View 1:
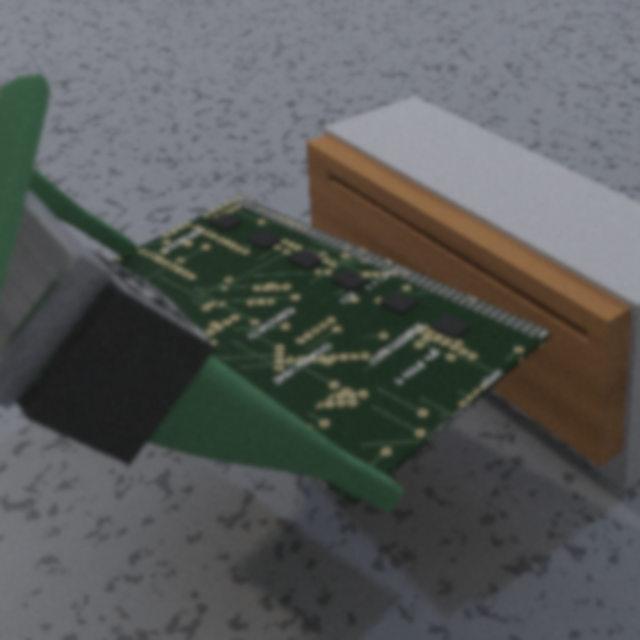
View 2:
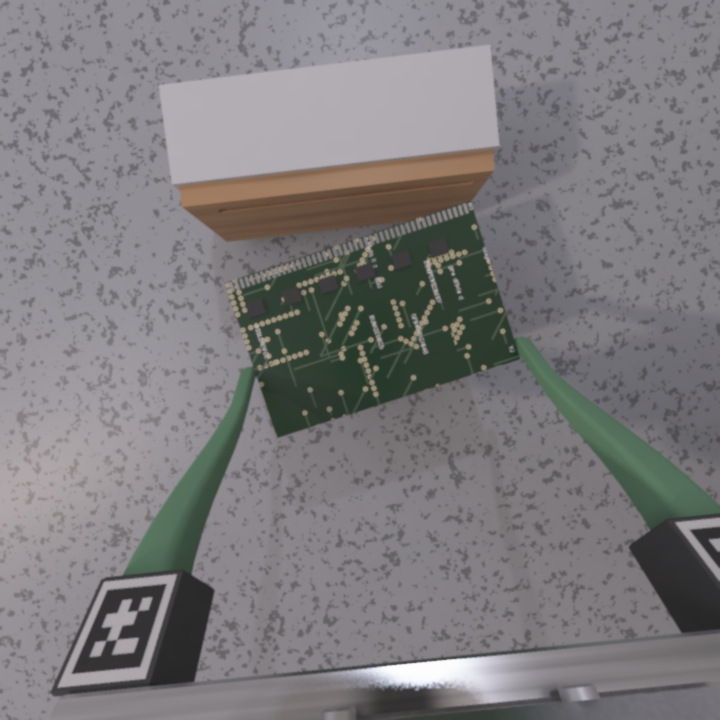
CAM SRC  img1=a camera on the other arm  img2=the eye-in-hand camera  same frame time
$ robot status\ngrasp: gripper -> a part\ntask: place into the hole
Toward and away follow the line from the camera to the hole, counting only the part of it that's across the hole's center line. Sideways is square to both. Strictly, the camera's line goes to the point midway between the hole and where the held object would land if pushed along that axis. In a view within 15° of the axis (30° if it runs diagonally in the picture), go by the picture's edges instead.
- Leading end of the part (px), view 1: x=378, y=258
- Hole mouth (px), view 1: x=439, y=245
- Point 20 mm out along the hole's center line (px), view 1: x=374, y=274
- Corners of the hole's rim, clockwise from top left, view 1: x=332, y=175, x=578, y=327, x=578, y=335, x=332, y=181
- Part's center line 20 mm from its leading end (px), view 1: x=319, y=295
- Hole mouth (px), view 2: x=345, y=197
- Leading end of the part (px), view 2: x=346, y=242
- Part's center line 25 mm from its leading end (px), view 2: x=368, y=307
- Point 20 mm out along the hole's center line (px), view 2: x=351, y=250
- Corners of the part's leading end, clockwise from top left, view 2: x=230, y=280, x=464, y=202, x=462, y=204, x=232, y=281
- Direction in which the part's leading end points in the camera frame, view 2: [-0.31, -0.95, -0.02]
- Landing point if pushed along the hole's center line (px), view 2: x=341, y=193
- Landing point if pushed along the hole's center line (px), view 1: x=436, y=232
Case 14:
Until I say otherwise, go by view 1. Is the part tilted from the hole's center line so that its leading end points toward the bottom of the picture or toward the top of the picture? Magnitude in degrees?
7° up
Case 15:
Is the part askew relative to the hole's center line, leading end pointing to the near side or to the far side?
Far side
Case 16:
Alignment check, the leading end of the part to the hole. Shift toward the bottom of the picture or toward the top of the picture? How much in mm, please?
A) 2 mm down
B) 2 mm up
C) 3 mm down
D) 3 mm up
C
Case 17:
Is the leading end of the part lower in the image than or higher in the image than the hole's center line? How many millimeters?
3 mm higher
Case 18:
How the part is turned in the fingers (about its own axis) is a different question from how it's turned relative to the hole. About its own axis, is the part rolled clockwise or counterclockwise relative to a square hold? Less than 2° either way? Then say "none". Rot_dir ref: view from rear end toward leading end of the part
none
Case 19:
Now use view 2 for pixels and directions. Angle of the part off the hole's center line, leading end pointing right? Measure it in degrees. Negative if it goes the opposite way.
-12
